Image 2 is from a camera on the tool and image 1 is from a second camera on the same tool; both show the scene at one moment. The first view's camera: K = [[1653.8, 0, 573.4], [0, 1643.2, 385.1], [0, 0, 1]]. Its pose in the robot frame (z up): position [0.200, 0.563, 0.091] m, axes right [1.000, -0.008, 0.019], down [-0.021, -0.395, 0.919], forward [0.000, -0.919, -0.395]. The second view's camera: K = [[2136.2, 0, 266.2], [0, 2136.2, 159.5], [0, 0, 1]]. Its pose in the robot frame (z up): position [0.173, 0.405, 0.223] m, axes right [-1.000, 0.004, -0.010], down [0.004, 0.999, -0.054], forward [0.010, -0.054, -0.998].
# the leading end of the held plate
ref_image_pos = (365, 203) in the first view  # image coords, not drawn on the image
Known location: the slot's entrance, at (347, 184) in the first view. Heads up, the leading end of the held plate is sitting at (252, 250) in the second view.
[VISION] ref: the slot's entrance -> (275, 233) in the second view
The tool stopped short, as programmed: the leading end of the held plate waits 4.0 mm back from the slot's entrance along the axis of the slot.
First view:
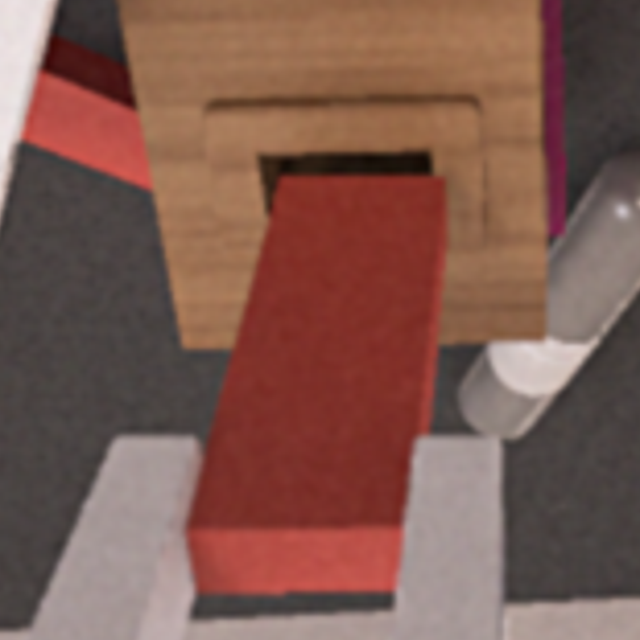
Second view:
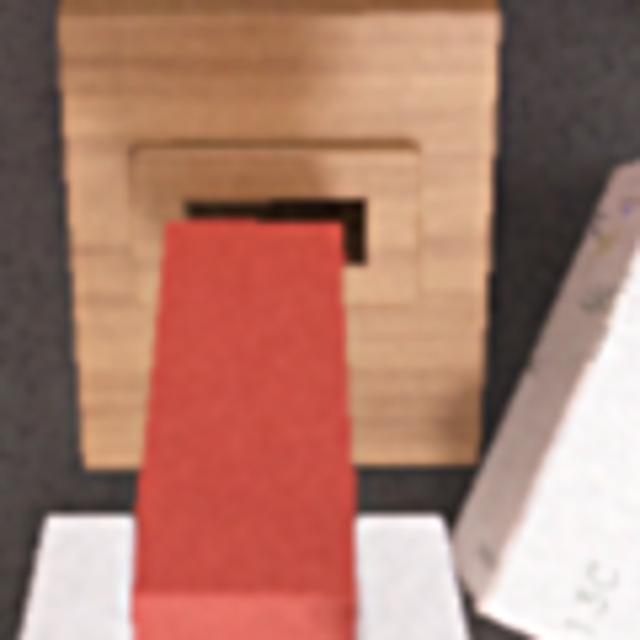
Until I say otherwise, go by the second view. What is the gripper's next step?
Shift the held plate 2.4 mm right. Then guide it straight in.
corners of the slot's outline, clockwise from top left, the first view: (256, 153), (431, 150), (436, 214), (265, 218)
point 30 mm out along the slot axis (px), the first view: (317, 331)
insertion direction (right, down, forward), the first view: [-0.01, -0.58, 0.81]
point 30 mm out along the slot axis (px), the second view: (274, 392)
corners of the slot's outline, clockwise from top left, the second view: (182, 199), (368, 198), (367, 266), (184, 267)
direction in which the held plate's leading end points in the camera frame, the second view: [0.01, -0.47, 0.88]
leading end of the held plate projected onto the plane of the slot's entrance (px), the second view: (253, 231)
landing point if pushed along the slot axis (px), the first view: (368, 185)
